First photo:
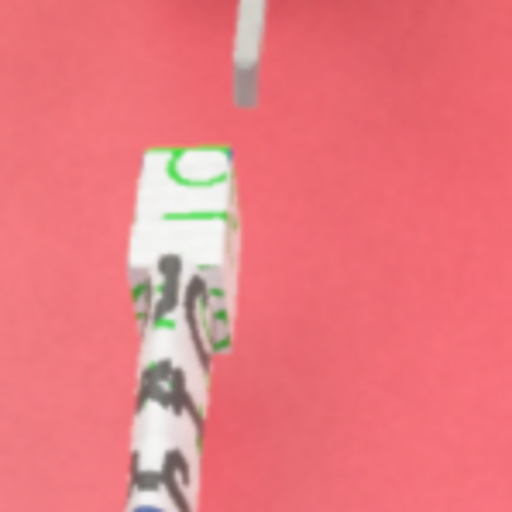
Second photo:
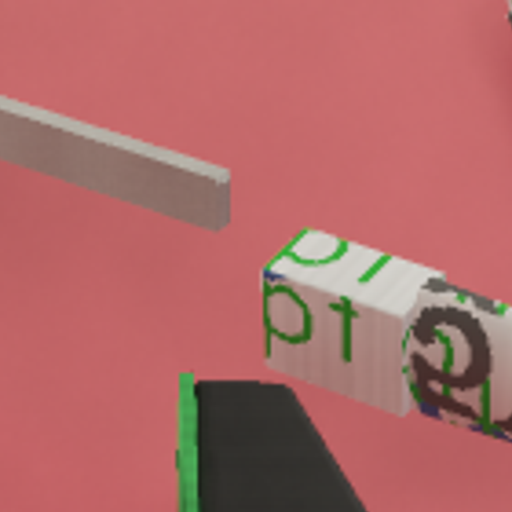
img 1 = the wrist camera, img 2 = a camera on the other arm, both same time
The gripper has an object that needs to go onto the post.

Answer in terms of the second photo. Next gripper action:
Twist the object 3° clockwise, as seen from its back end. Move the object 7 mm toward the top of the picture. Then slide it straight on.
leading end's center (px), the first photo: (194,191)
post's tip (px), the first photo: (245,88)
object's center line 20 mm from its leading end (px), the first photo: (178,338)
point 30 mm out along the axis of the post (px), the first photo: (226,298)
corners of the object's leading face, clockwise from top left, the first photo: (143,147), (232,143), (241,234), (158,237)
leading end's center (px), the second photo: (284,297)
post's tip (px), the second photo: (227,202)
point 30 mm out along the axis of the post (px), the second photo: (479,286)
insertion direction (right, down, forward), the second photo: [-0.82, -0.33, 0.48]
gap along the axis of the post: 10 mm
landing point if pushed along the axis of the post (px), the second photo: (204,269)
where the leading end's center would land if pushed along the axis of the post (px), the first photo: (201,128)
